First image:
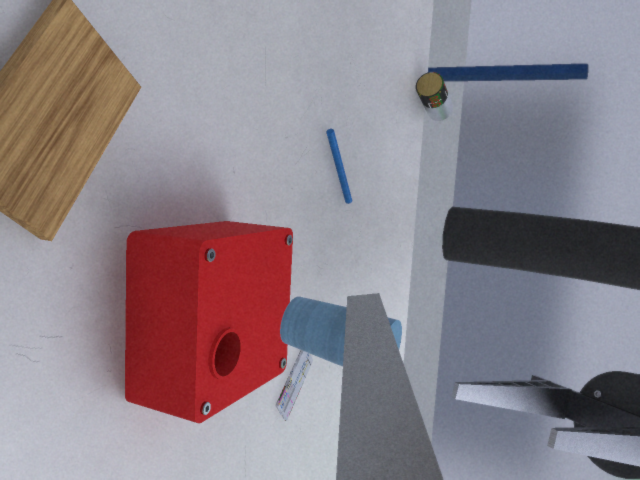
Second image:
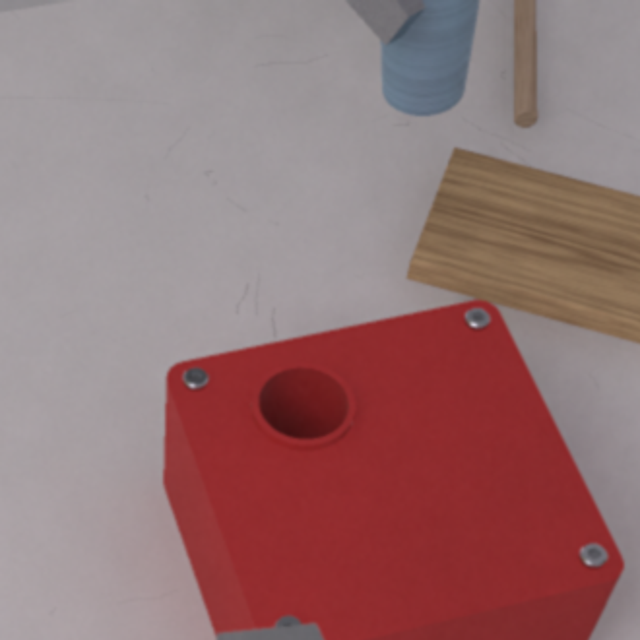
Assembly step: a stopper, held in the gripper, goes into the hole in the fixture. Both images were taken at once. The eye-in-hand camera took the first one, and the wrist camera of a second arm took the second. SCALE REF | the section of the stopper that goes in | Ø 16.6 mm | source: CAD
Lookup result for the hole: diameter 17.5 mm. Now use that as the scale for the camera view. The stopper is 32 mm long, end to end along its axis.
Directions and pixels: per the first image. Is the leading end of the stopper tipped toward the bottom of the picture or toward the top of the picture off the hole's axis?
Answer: Up
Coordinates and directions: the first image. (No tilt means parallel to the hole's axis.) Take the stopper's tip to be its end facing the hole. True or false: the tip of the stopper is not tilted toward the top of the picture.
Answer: False
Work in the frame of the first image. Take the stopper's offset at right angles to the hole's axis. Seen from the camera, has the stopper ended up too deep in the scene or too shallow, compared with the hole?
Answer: Too shallow
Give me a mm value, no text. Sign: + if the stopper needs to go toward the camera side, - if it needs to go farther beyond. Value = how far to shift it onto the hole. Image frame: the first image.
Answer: -38.2
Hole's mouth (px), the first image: (228, 354)
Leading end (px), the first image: (293, 320)
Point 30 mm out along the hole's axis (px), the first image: (295, 369)
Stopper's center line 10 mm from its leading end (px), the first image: (322, 329)
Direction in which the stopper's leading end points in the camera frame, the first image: [-0.88, -0.21, 0.43]
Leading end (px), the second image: (423, 86)
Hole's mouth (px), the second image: (303, 403)
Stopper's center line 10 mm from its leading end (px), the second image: (426, 41)
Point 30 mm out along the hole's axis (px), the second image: (319, 295)
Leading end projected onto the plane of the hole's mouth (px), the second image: (389, 261)
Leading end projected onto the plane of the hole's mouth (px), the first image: (178, 298)
